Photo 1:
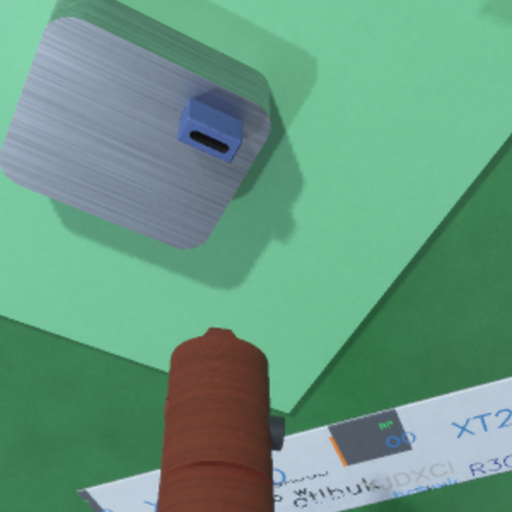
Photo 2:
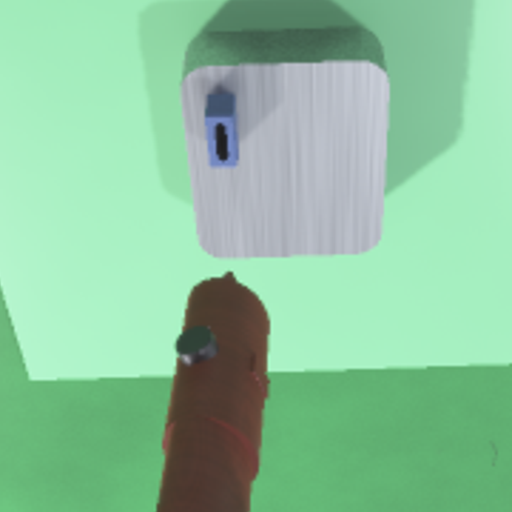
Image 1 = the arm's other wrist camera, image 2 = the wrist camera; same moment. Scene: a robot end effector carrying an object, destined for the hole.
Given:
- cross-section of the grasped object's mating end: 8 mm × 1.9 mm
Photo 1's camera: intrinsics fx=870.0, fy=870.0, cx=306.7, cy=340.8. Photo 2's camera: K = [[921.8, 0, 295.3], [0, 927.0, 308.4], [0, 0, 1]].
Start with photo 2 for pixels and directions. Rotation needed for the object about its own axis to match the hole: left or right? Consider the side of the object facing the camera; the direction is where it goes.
Right
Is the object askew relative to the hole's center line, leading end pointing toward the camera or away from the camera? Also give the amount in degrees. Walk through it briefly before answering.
Leading end at [233, 279]
30 mm back along its center line: [213, 436]
If it were straight, that would be at [227, 435]
The difference has a component of 1.6 px away from the camera
At about 5.12 px/mm, that's 1.6 / 5.12 = 0.3 mm
Its rear end leans asin(0.3 / 30) = 1° that way, so its leading end points toward the camera
=> Toward, 1°
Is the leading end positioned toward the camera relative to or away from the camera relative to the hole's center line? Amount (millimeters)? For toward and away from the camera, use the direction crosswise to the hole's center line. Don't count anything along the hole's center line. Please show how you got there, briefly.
Photo 2: leading end at [233, 279], hole at [221, 142]
Photo 1: leading end at [220, 330], hole at [209, 141]
Let g be the gap along the axis, d the offset away from photo 2's camera, and s the offset to the right in photo 2
s ≈ 3.1 mm
In photo 2 it looks 20.1 mm out along the axis: 0.54 g + 0.84 d - 0.01 s = 20.1
In photo 1 it looks 29.4 mm out along the axis: 0.51 g - 0.39 d + 0.76 s = 29.4
Solving: g = 47.8 mm, d = -6.8 mm
=> Toward, 6.8 mm
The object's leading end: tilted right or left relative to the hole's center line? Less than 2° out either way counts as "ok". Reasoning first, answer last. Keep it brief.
Leading end at [233, 279]
30 mm back along its center line: [213, 436]
If it were straight, that would be at [227, 435]
The difference has a component of 13.5 px left
At about 7.92 px/mm, that's 13.5 / 7.92 = 1.7 mm
Its rear end leans asin(1.7 / 30) = 3° that way, so its leading end points right
=> Right
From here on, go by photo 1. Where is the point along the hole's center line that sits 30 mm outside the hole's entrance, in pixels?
[201, 233]
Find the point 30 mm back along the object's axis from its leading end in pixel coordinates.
[217, 471]
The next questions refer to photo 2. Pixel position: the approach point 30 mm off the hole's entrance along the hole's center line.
[215, 239]
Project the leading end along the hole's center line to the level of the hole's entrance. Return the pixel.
[239, 113]
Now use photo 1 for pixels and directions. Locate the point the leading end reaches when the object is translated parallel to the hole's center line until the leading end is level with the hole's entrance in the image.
[228, 169]
